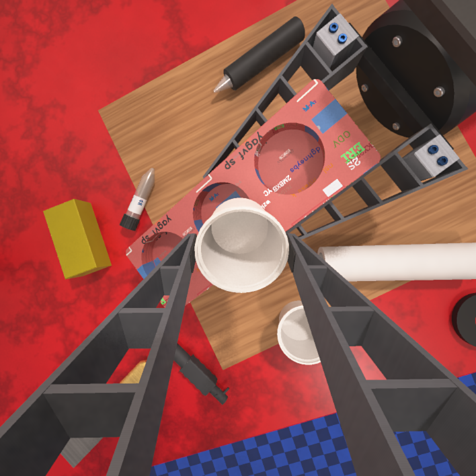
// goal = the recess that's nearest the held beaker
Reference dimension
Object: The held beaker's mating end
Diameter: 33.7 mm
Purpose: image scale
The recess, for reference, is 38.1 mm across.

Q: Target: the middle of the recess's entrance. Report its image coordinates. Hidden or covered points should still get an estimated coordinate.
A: (222, 214)
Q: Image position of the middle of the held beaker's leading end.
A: (239, 227)
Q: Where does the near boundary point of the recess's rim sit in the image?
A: (252, 206)
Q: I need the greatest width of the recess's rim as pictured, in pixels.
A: 64 px
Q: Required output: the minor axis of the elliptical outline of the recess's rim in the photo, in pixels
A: 60 px
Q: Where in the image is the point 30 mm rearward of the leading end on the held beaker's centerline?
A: (241, 249)
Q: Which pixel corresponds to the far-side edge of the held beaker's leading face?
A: (211, 236)
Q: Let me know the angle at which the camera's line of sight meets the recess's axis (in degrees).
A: 18.2°
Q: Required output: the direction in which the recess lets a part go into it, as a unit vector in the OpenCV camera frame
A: [0.25, -0.13, 0.96]
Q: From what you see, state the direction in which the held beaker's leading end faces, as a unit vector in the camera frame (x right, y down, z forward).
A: [-0.02, -0.37, 0.93]
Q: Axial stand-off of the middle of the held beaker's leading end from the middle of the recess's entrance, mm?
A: 7.7 mm
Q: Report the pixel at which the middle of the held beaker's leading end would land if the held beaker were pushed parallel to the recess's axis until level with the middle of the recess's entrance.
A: (242, 226)
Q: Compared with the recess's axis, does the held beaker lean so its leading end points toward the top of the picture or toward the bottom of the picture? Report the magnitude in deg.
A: up, 17.2°
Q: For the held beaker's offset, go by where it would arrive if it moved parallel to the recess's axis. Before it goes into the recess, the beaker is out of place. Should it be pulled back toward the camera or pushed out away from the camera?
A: Pushed out
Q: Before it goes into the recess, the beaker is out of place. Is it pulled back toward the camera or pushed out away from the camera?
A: Pulled back
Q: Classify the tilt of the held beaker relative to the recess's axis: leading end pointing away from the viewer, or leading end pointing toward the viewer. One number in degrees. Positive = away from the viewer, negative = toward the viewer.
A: 11.8
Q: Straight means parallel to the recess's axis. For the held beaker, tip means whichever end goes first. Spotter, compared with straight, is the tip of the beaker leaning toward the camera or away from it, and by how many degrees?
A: Away from the camera, 11.8°
